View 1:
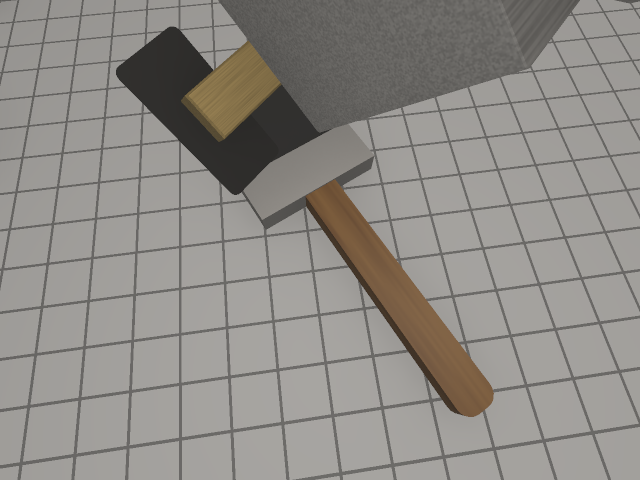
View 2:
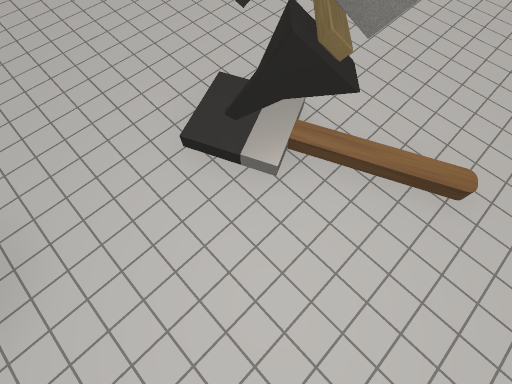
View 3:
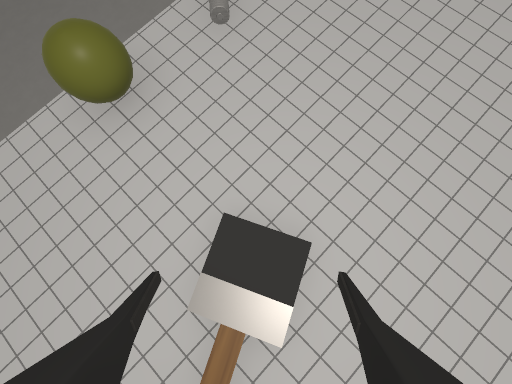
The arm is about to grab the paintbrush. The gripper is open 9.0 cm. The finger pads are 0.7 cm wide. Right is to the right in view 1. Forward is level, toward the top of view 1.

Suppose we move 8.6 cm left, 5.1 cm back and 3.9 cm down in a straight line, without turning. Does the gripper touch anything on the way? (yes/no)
no
